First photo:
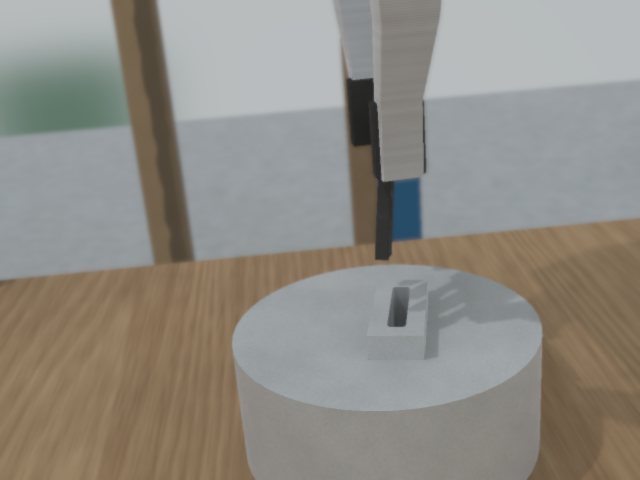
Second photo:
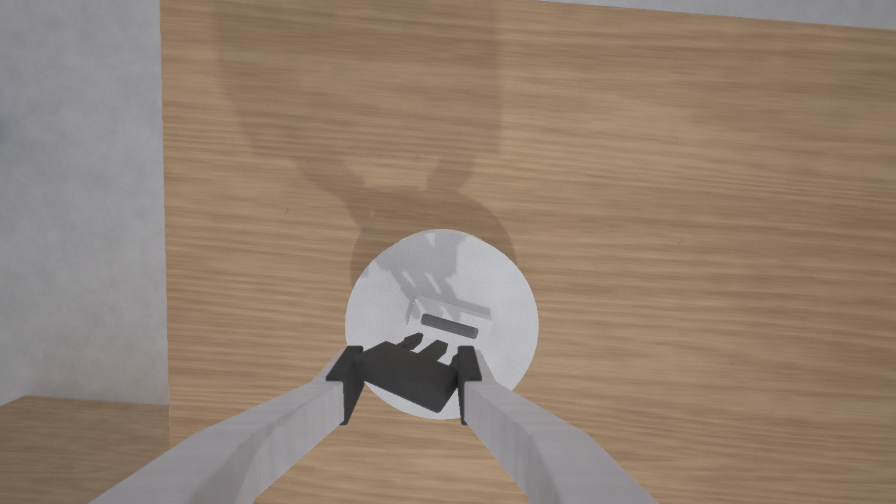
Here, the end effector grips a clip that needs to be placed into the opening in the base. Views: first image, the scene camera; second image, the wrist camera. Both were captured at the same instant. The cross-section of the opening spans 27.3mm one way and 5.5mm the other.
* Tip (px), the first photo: (383, 257)
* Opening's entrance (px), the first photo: (399, 306)
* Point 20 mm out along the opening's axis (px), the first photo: (396, 244)
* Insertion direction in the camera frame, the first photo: [0.08, 0.92, 0.37]
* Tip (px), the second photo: (441, 345)
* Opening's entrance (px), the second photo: (449, 326)
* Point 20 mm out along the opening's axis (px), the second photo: (451, 342)
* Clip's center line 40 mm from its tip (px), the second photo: (403, 376)
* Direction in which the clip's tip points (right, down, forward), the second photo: [0.30, 0.04, 0.95]
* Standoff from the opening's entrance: 15 mm
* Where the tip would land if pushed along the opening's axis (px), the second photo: (441, 333)
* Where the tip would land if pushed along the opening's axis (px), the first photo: (386, 302)
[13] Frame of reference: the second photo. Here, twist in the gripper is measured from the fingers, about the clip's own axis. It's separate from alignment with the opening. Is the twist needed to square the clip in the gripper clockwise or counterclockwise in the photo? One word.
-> counterclockwise
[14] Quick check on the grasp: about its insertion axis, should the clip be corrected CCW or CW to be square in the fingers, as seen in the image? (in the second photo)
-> CCW
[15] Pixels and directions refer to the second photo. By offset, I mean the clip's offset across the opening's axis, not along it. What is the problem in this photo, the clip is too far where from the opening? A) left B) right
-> A
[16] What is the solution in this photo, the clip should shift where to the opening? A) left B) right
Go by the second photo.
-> B
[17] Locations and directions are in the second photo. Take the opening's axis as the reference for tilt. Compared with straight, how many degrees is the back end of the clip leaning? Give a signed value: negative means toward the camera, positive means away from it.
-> -10°
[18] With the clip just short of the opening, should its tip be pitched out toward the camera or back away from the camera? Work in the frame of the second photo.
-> Out toward the camera
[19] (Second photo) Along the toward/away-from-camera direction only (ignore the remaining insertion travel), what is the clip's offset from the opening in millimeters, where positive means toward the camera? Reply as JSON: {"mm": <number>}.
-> {"mm": -3}
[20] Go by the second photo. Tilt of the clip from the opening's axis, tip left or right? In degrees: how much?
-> Right, 17 degrees
